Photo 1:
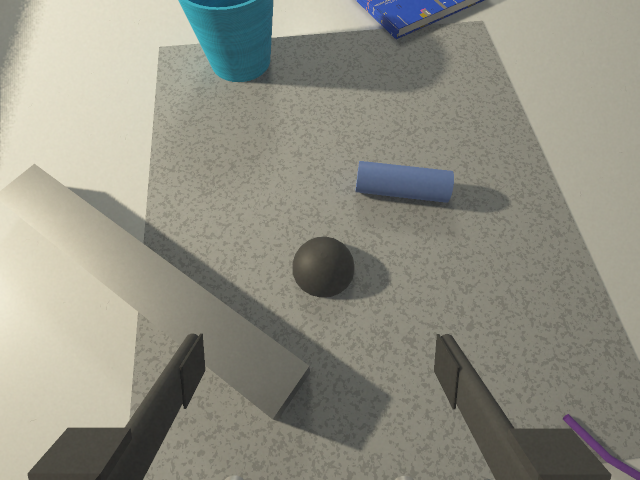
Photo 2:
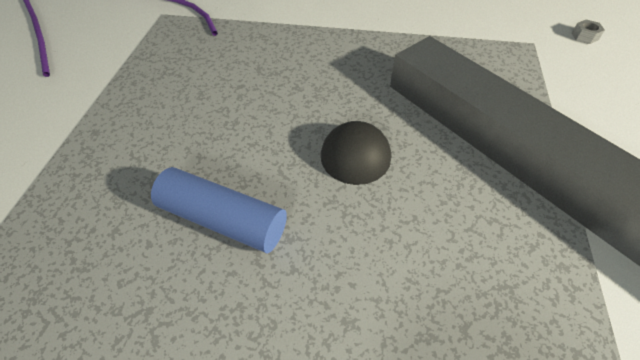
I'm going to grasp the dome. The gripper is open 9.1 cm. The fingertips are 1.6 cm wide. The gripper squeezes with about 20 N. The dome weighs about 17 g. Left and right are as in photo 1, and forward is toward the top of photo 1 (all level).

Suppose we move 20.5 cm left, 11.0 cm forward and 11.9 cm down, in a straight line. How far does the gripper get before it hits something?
About 19.7 cm

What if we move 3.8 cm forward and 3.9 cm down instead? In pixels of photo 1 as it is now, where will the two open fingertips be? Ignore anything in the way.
(232, 292) and (406, 292)

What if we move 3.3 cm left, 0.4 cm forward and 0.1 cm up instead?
(120, 341) and (350, 342)
